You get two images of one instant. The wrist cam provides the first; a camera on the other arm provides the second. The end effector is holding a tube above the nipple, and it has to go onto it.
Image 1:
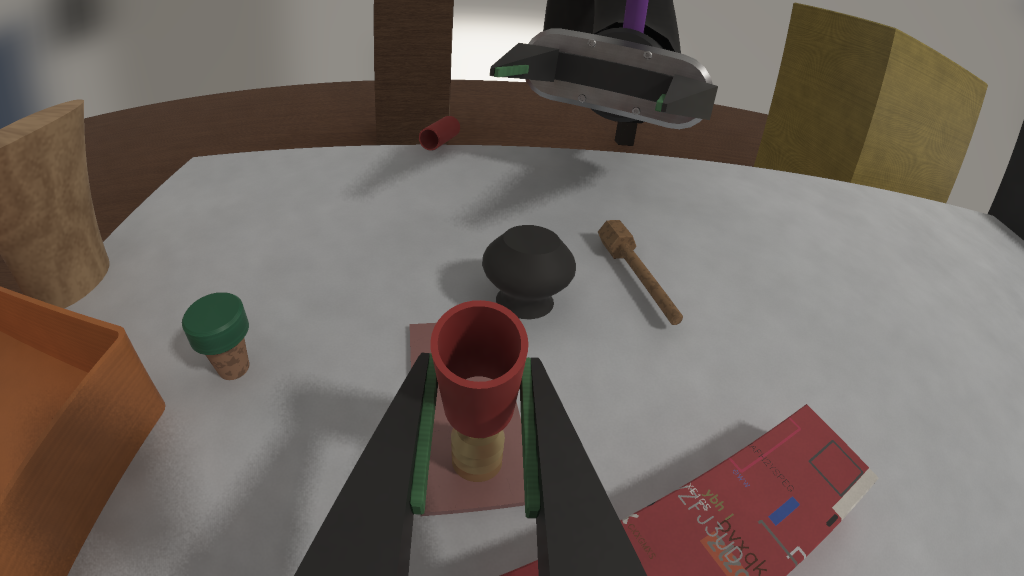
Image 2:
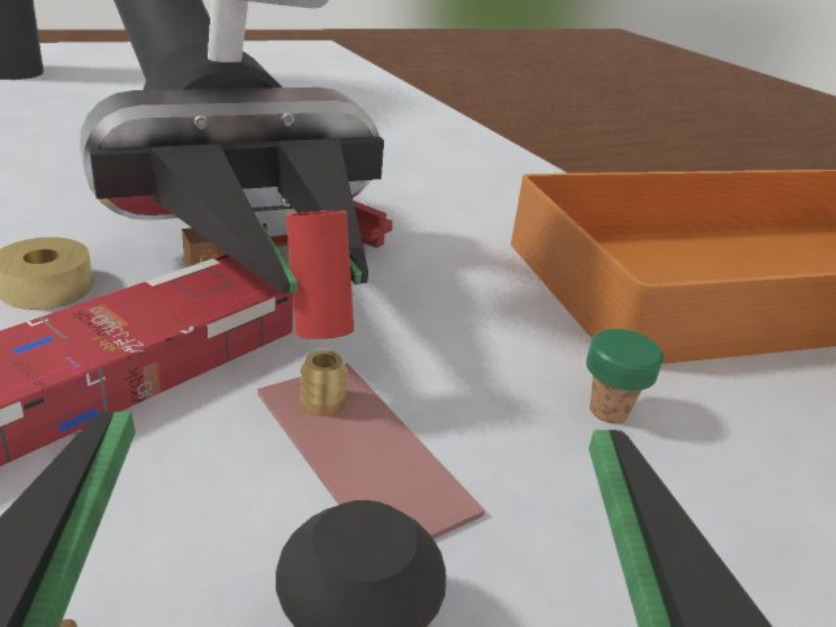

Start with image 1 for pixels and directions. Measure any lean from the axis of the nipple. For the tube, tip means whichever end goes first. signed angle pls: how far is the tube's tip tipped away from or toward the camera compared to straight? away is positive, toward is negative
+21.2°

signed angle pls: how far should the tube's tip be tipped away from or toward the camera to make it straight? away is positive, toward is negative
-21.2°
